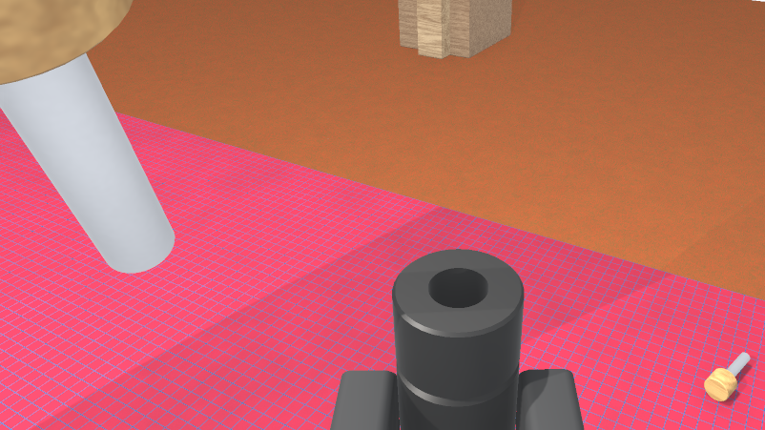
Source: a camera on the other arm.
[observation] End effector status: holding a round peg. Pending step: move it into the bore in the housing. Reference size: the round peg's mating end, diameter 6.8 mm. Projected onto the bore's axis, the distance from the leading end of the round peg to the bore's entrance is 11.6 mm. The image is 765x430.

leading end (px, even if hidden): (142, 249)
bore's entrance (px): (458, 287)
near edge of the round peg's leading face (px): (141, 269)
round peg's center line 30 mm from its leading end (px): (8, 19)
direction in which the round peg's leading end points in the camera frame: [-0.10, 0.64, 0.77]
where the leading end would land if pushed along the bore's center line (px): (166, 331)

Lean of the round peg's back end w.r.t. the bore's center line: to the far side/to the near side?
near side

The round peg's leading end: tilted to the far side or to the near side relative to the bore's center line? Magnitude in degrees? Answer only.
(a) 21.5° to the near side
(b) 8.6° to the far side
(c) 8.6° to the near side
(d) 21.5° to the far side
d

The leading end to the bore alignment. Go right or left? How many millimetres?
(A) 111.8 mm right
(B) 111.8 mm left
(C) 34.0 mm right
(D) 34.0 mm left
C

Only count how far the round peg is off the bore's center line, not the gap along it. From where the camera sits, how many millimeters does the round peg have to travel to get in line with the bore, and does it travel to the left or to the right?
34.0 mm, to the right
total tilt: 21.6°
